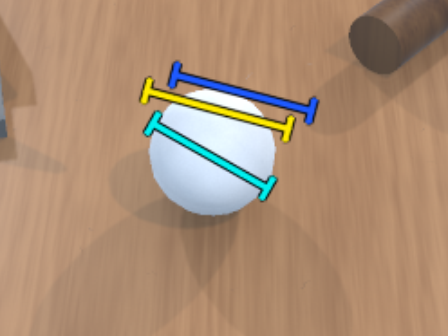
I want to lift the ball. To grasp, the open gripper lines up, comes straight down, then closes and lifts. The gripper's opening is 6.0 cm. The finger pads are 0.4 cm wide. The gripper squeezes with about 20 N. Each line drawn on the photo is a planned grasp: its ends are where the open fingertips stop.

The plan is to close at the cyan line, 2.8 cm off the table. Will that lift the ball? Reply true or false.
true
